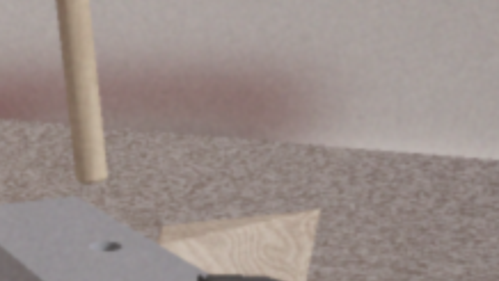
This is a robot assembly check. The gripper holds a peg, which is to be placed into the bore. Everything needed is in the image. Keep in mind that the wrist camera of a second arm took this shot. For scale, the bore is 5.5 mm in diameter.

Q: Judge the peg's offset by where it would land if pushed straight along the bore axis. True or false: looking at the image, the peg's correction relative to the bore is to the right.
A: True
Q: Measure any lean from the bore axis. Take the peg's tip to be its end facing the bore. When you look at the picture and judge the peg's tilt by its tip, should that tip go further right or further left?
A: The tip should go further left.
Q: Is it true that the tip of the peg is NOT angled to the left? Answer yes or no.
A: yes
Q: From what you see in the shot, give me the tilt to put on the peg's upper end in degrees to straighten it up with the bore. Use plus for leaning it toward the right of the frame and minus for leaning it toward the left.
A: 7°
